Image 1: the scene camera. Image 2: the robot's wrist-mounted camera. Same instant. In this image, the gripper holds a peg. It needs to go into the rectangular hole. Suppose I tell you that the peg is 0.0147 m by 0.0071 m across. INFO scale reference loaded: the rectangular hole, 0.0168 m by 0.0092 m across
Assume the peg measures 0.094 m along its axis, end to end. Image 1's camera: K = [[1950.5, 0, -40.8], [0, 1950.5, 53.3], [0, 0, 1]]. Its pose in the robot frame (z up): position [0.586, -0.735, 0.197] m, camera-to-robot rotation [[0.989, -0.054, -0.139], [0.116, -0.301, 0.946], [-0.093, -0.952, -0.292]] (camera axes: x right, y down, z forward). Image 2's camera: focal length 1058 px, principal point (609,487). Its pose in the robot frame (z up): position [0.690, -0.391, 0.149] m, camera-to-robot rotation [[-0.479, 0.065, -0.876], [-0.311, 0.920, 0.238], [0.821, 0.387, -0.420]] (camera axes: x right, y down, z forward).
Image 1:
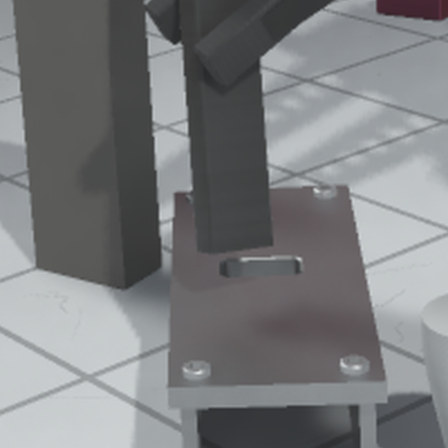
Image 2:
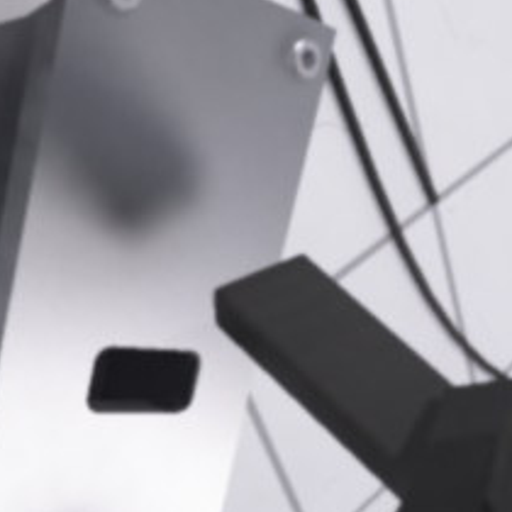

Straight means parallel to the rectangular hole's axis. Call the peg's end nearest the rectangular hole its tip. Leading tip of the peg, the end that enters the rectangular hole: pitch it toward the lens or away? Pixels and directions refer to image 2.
Away

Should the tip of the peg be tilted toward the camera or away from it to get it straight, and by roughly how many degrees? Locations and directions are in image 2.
Away from the camera, 6°

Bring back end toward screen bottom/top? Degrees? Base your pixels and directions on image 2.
Toward screen top, 14°

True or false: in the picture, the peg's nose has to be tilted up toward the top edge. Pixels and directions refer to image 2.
False

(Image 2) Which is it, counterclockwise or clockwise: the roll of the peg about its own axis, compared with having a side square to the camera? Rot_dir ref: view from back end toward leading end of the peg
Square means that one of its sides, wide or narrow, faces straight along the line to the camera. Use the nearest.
Clockwise

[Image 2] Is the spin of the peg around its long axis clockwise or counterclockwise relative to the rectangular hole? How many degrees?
31 degrees counterclockwise

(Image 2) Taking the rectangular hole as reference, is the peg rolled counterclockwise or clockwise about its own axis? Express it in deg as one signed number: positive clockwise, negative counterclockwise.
-31
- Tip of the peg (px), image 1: (235,248)
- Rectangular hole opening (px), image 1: (261,266)
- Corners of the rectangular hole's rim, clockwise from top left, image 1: (221,259), (300,256), (302,274), (221,277)
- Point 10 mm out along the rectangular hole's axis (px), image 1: (258,223)
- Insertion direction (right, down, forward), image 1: [0.09, 0.95, 0.29]
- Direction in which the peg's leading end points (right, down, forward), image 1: [0.07, 1.00, 0.03]
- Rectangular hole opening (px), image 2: (146,381)
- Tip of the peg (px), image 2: (261,289)
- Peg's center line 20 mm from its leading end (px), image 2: (355,375)
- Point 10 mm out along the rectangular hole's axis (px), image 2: (192,406)
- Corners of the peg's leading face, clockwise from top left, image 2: (212,289), (306,250), (307,290), (216,329)
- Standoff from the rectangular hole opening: 12 mm
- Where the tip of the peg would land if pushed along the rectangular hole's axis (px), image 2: (203,263)
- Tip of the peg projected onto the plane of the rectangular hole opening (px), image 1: (238,302)

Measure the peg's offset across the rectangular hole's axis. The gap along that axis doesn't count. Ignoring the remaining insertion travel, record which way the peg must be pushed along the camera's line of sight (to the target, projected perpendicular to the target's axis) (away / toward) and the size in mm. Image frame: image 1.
Away, 18 mm
